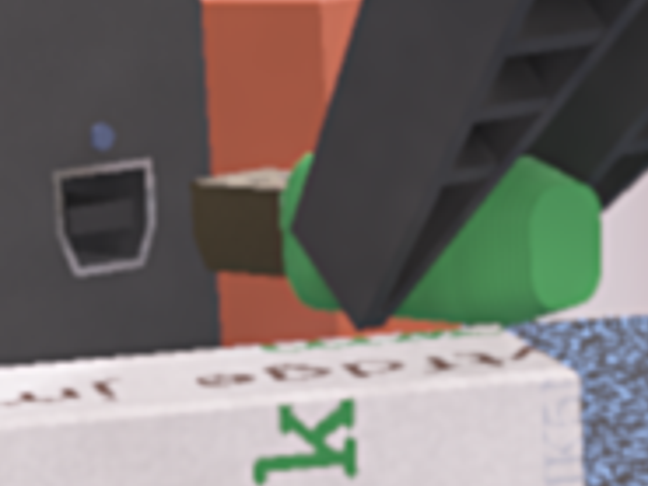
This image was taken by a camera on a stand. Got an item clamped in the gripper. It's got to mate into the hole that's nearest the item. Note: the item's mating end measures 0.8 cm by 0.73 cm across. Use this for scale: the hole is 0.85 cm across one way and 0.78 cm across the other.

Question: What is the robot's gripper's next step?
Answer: Tilt the item's back end 7° closer to the camera, pivoting on its tip. Move the item 1.0 mm down in the image and 3.1 mm closer to the camera. Then guide it straight in.

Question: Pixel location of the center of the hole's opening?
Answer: (105, 218)

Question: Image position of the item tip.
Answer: (228, 221)

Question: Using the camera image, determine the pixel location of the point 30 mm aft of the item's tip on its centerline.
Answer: (490, 241)

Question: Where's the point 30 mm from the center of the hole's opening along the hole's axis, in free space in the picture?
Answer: (313, 244)

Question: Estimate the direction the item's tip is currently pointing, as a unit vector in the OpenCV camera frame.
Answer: [-0.62, -0.15, 0.77]

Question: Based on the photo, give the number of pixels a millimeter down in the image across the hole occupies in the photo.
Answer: 12.2

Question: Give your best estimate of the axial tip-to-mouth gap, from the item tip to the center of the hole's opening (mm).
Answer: 13.4 mm

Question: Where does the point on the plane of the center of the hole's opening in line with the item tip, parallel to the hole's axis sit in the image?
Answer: (138, 210)
